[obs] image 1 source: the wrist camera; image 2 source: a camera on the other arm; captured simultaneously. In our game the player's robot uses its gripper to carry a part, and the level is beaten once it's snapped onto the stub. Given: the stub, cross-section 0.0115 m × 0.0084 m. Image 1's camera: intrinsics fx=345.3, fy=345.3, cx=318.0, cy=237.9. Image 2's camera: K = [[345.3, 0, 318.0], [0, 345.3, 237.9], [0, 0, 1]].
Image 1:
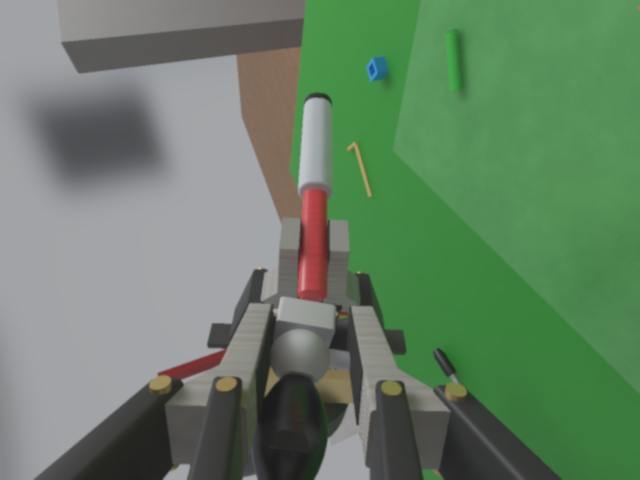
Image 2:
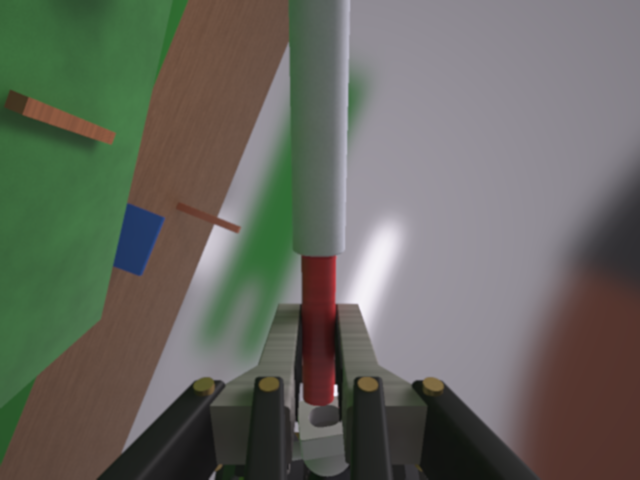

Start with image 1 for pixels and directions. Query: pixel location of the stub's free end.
(312,298)
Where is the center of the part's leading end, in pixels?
(305,313)
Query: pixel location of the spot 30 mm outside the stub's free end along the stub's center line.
(310,381)
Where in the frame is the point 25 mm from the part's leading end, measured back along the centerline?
(297,379)
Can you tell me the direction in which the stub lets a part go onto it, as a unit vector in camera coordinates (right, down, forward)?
[0.01, -0.79, 0.61]
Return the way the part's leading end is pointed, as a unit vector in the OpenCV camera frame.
[0.08, -0.68, 0.73]
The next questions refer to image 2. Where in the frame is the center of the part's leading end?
(325,415)
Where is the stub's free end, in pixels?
(318,401)
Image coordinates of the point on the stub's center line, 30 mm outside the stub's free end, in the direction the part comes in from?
(318,467)
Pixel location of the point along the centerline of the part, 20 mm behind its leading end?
(328,452)
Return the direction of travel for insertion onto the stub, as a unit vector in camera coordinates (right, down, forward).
[0.00, -0.97, -0.24]
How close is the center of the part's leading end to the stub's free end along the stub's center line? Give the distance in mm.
6.2 mm
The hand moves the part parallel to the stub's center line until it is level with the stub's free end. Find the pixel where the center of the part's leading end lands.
(325,401)
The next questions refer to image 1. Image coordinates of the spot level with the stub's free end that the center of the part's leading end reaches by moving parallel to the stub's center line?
(306,299)
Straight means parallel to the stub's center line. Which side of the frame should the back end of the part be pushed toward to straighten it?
Right
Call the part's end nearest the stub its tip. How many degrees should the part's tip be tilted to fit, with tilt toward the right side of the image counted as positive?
-4°
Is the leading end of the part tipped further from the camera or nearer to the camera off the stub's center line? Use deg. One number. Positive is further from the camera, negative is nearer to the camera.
9
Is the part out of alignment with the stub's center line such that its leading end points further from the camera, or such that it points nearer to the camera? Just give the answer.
Further
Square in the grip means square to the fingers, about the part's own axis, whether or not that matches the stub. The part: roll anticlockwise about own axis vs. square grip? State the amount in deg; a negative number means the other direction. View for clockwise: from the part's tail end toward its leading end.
-8
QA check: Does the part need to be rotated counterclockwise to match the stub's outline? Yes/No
Yes
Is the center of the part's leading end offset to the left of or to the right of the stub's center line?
Left
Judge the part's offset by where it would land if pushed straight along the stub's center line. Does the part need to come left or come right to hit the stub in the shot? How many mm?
Right, 2.5 mm
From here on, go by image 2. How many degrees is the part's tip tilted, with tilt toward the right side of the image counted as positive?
-4°
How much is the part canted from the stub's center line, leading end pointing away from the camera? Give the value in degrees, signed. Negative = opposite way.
-9
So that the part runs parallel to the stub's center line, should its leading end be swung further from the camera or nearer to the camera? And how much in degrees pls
9 degrees further
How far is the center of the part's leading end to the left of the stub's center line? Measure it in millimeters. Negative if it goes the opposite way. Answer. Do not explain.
-2.5
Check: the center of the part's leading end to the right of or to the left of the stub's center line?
Right
